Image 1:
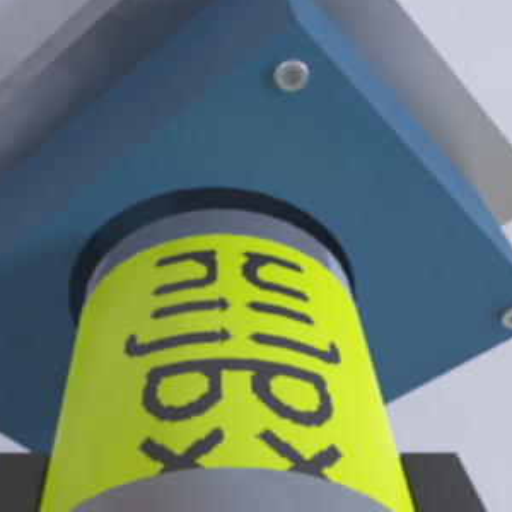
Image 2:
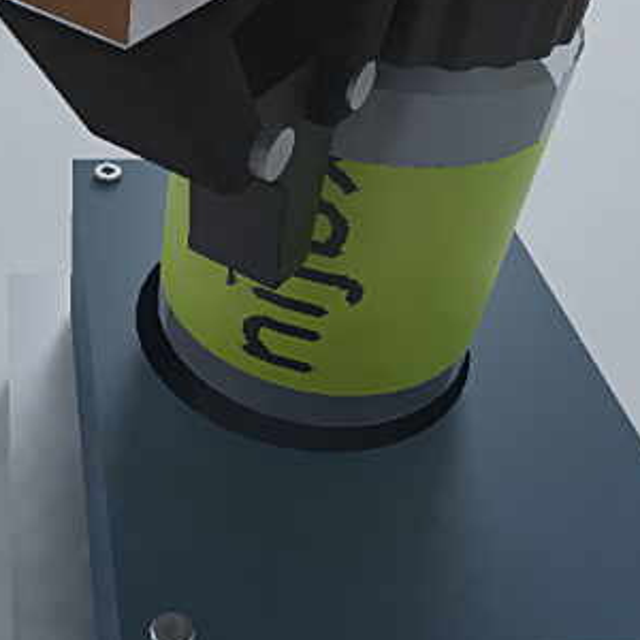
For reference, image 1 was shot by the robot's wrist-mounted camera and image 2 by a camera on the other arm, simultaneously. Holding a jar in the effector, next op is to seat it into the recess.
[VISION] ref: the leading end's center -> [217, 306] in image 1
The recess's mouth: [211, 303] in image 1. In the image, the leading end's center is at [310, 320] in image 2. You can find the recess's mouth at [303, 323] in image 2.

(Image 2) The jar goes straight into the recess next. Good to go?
Yes. It's lined up and straight, so guide it straight in.
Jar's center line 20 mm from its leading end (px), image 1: [221, 413]
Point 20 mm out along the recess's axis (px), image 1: [214, 409]
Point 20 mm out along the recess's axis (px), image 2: [328, 212]
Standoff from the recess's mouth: 0.2 mm
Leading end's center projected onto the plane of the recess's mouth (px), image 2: [309, 321]
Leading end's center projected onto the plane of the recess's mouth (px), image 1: [217, 306]
